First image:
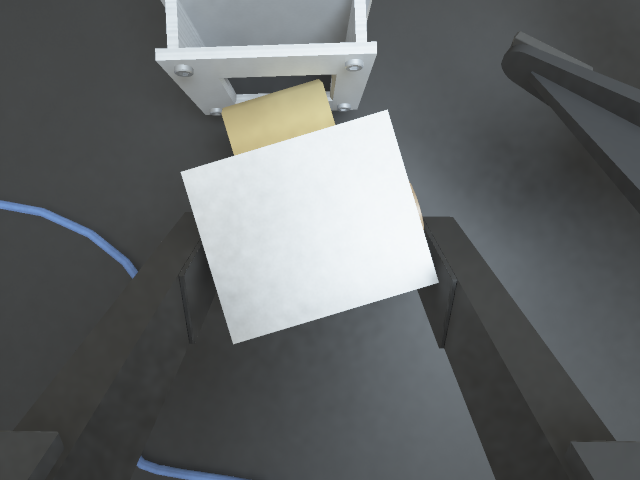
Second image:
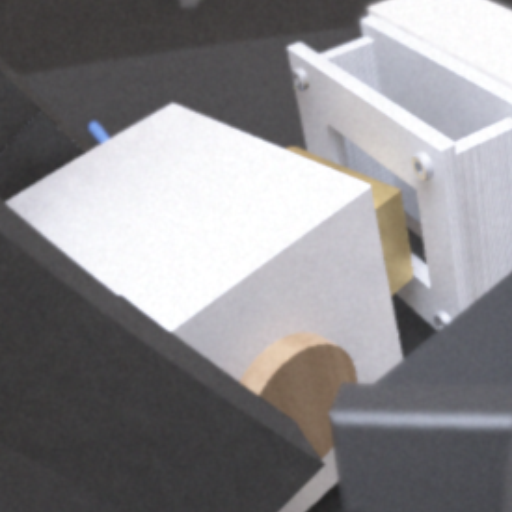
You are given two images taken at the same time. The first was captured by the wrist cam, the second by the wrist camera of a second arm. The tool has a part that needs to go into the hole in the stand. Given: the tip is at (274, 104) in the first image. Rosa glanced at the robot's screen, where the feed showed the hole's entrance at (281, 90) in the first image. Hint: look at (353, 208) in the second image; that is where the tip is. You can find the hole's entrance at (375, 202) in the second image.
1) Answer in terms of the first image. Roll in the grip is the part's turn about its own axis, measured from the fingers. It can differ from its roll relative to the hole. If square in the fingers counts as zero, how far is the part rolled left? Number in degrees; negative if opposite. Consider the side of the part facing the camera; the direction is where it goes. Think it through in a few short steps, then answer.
Across its tip, its midline runs from (230, 117) to (318, 90)
Square in the fingers, that would run from (230, 117) to (318, 90)
So it's rolled about 0°
=> 0
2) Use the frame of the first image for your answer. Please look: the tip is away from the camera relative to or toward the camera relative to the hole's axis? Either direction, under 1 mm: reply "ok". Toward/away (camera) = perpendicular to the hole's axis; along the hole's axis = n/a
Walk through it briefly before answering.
The first image: tip at (274, 104), hole at (281, 90)
The second image: tip at (353, 208), hole at (375, 202)
Let g be the gap along the axis, d the offset away from the first image's camera, and s the offset to the right in the first image
s ≈ -2.3 mm
In the first image it looks 4.1 mm out along the axis: 0.94 g + 0.33 d = 4.1
In the second image it looks -1.1 mm across the axis (down is positive): 0.74 d + 0.67 s = -1.1
Solving: g = 4.2 mm, d = 0.6 mm
=> ok
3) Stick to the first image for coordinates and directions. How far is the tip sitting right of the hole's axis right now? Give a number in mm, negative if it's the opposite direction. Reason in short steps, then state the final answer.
Tip at (274, 104), hole at (281, 90)
Gap along the axis ≈ 4.1 mm
Pushed straight in, it lands at (273, 91)
Its miss has a component of 7.2 px left
Scale that way ≈ 3.1 px/mm
Offset = 7.2 / 3.1 = 2.3 mm
=> -2.3
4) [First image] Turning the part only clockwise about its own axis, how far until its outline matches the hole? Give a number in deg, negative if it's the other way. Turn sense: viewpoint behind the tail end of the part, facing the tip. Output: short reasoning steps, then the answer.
Across its tip, its midline runs from (230, 117) to (318, 90)
Matched to the hole, that would run from (230, 117) to (318, 91)
So it's rolled about 1° counterclockwise
=> 1
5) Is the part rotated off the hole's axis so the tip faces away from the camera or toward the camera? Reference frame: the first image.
Away
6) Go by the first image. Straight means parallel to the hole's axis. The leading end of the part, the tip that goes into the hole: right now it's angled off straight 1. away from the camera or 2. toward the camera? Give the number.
1
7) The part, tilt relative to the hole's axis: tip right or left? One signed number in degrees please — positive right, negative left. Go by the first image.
-14
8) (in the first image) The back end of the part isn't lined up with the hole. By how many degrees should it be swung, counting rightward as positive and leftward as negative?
-14°
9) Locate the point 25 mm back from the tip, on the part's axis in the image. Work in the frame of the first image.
(296, 178)
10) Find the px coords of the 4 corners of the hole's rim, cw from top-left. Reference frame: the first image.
(222, 79), (333, 75), (330, 100), (236, 103)
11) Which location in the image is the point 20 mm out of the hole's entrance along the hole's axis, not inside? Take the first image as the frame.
(283, 152)
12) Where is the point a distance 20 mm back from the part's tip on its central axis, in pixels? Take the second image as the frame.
(282, 259)
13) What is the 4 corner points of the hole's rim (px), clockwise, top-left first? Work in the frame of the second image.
(328, 127), (414, 192), (427, 282), (344, 211)
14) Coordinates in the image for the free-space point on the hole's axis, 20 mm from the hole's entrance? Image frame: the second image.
(291, 244)
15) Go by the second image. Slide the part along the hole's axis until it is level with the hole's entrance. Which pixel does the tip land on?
(370, 200)
